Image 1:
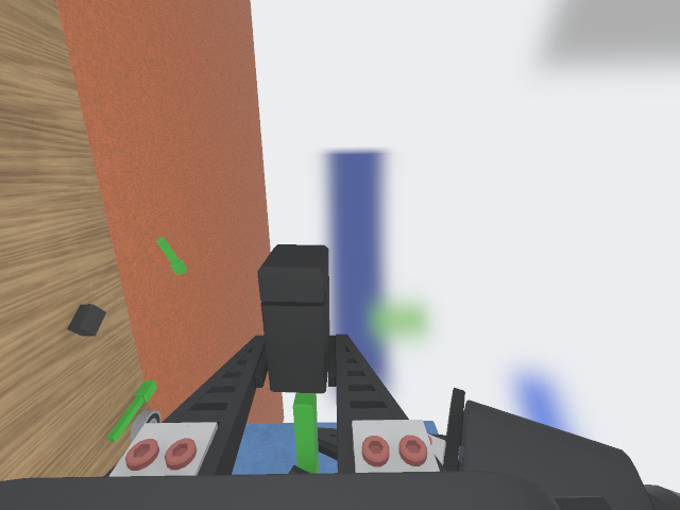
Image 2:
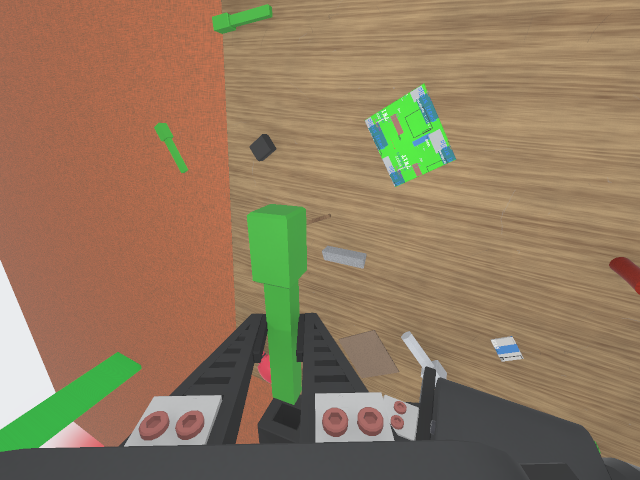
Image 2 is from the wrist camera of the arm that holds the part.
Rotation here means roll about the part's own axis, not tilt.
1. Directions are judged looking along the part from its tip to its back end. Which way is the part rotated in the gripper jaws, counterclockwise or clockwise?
counterclockwise
